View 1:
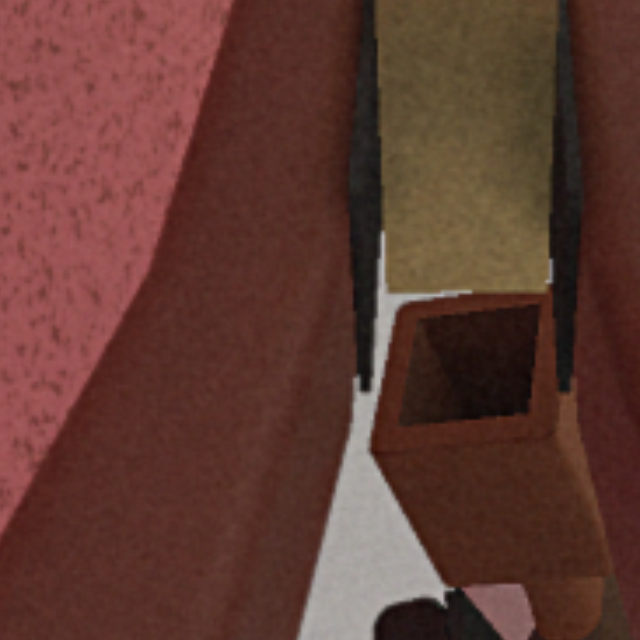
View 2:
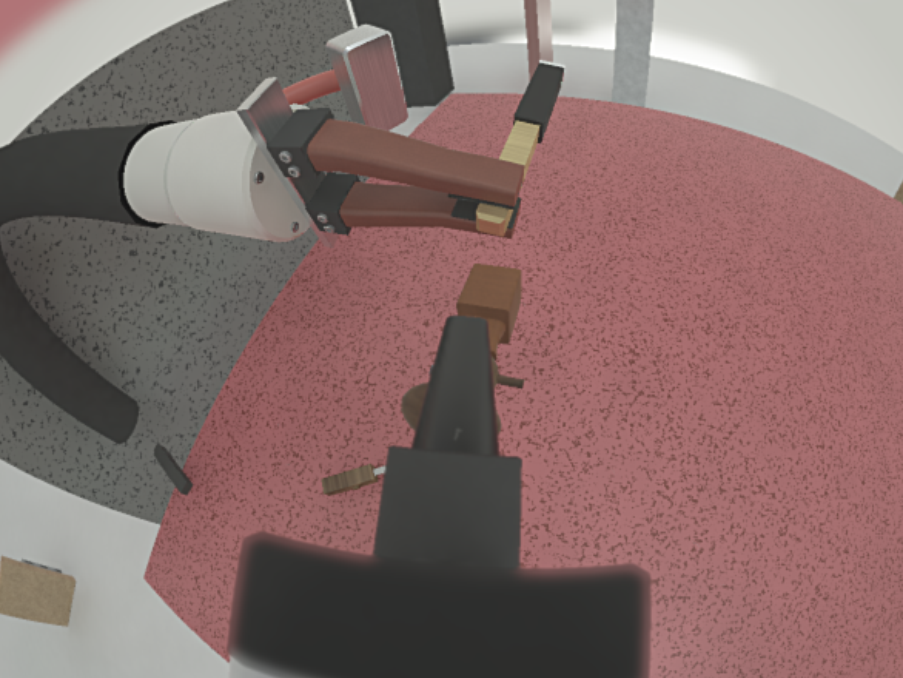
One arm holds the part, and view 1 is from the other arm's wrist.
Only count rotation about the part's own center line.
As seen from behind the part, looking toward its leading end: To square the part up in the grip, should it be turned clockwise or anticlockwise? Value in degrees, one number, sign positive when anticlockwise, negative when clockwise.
-9
